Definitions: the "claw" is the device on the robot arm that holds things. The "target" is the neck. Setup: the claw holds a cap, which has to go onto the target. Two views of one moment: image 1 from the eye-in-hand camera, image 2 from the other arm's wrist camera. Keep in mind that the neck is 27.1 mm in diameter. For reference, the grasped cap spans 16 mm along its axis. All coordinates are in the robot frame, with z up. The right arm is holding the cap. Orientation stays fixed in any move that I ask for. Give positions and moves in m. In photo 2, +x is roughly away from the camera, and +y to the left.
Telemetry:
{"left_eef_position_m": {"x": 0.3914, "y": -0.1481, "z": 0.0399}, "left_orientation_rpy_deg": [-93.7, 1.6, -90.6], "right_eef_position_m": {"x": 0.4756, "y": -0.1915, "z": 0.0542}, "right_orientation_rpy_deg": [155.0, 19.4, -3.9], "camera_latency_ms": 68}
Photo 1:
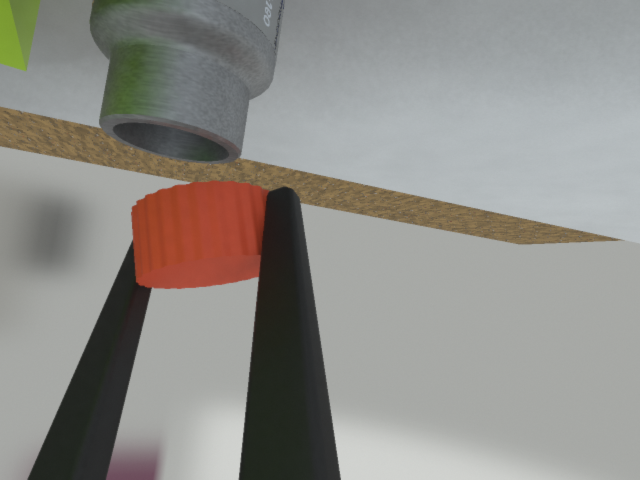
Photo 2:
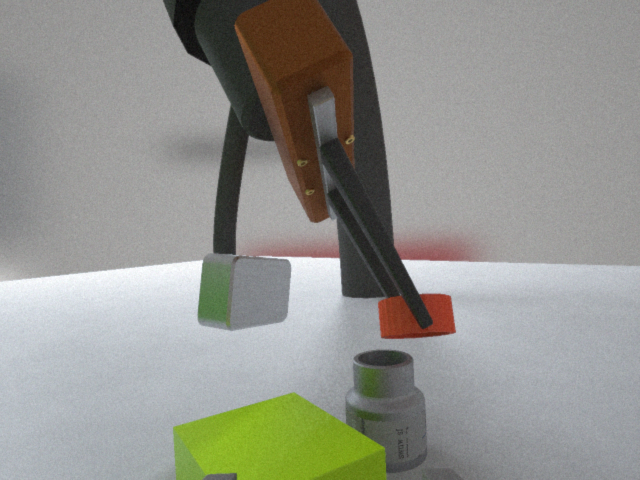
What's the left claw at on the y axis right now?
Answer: -0.1481
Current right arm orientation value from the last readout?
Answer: [155.0, 19.4, -3.9]
